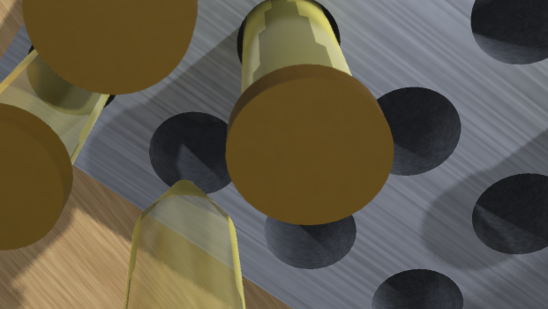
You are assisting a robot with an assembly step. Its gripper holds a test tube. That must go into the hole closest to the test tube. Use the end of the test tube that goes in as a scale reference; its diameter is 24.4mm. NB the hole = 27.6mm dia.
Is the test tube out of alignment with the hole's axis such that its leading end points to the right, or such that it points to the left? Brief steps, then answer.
Leading end at (184, 189)
30 mm back along its center line: (184, 262)
If it were straight, that would be at (171, 261)
The difference has a component of 13.0 px to the right
At about 4.5 px/mm, that's 13.0 / 4.5 = 2.9 mm
Its rear end leans asin(2.9 / 30) = 6° that way, so its leading end points to the left
Answer: left
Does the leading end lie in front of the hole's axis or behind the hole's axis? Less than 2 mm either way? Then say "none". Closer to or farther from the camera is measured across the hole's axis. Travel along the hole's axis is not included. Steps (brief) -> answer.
Leading end at (184, 189), hole at (195, 154)
Gap along the axis ≈ 17.9 mm
Pushed straight in, it lands at (190, 156)
Its miss has a component of 3.1 px away from the viewer
Scale that way ≈ 2.98 px/mm
Offset = 3.1 / 2.98 = 1.0 mm
Answer: none
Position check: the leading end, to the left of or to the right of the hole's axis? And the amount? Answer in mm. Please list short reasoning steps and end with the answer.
Leading end at (184, 189), hole at (195, 154)
Gap along the axis ≈ 17.9 mm
Pushed straight in, it lands at (190, 156)
Its miss has a component of 4.7 px to the left
Scale that way ≈ 3.4 px/mm
Offset = 4.7 / 3.4 = 1.4 mm
Answer: left, 1.4 mm
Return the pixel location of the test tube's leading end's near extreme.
(186, 179)
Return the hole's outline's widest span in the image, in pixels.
94 px
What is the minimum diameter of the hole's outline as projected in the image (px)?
82 px
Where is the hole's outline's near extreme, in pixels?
(202, 112)
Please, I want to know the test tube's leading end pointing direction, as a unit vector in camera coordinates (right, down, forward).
[0.00, -0.36, 0.93]
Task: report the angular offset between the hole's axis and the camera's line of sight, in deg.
29°
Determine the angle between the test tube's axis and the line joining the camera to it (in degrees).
32°
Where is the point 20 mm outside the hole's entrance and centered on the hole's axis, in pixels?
(189, 191)
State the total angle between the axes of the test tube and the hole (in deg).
6°
